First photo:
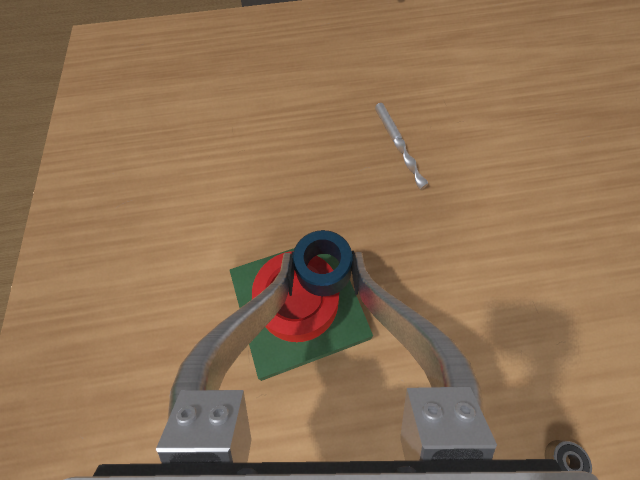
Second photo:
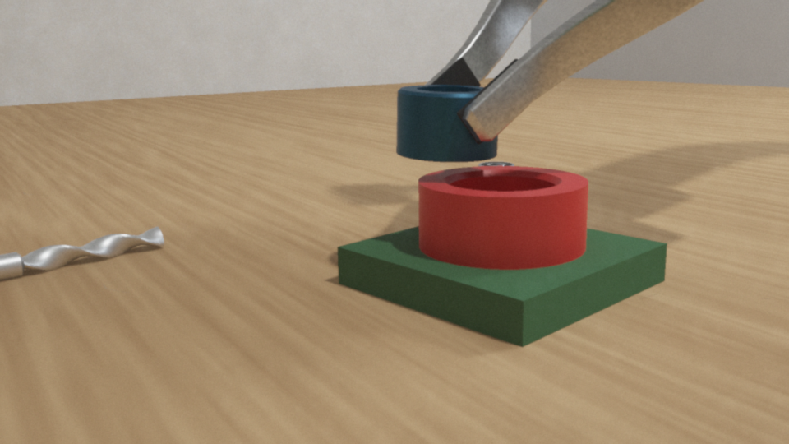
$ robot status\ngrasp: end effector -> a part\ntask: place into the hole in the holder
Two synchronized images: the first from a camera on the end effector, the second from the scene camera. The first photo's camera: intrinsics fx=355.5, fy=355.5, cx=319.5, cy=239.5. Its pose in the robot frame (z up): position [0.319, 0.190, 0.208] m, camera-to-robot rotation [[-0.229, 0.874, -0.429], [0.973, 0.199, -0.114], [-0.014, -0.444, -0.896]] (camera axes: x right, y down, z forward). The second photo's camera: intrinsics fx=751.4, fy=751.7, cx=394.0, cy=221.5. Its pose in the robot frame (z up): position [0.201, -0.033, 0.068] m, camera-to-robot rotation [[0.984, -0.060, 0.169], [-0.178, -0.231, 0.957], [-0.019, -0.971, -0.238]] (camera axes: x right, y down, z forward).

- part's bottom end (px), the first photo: x=323, y=269
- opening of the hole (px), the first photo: x=295, y=290
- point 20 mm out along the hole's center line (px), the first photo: x=292, y=277
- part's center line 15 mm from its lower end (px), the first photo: x=322, y=258
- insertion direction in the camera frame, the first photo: [0.01, 0.44, 0.90]
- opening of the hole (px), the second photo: x=502, y=179
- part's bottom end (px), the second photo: x=446, y=153
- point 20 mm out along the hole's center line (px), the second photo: x=503, y=106
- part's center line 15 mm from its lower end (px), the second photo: x=448, y=100
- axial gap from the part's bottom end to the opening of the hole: 6.1 mm
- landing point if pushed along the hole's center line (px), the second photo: x=446, y=174
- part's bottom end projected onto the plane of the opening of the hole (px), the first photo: x=323, y=273
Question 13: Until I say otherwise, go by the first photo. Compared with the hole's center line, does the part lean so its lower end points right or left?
right
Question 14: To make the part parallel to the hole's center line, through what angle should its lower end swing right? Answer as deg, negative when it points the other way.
-2
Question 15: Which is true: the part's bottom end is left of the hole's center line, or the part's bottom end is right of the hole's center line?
right
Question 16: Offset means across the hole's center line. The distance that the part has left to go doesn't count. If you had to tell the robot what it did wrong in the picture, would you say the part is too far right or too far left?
I'd say it's too far right.
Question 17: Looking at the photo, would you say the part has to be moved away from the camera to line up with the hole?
No
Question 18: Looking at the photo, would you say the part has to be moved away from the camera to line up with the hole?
No
